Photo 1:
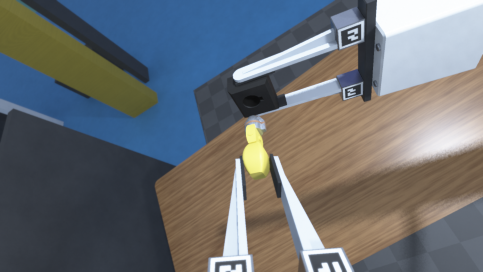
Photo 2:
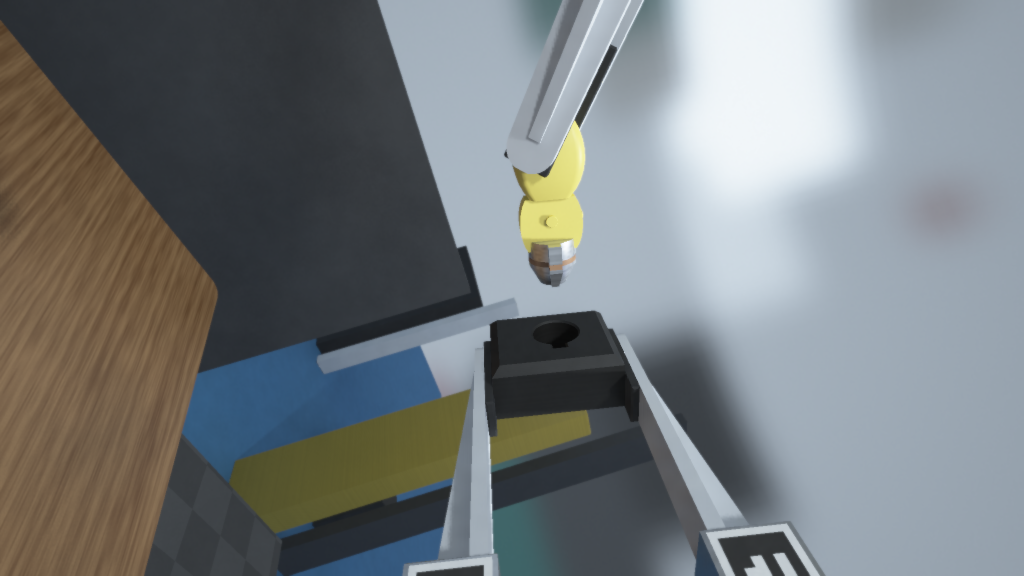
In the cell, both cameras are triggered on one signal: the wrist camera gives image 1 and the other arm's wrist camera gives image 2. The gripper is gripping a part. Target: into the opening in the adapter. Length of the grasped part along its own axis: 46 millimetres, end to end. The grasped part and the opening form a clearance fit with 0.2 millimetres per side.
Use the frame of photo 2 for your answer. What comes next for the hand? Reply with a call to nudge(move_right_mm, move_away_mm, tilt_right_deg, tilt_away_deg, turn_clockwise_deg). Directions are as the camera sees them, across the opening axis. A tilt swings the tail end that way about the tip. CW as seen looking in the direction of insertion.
nudge(-0.2, 0.0, 0, 0, 0)
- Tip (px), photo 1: (252, 118)
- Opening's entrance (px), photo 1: (251, 101)
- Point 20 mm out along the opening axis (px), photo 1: (253, 122)
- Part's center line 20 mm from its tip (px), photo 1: (254, 141)
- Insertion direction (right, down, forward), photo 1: [-0.04, -0.83, 0.56]
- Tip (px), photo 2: (553, 279)
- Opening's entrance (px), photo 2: (555, 331)
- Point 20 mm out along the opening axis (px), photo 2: (552, 270)
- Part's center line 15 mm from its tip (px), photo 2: (550, 229)
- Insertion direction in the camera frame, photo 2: [0.08, 0.91, 0.41]
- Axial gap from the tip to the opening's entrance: 17.0 mm
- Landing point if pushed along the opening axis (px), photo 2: (556, 331)
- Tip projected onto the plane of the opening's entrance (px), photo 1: (251, 101)
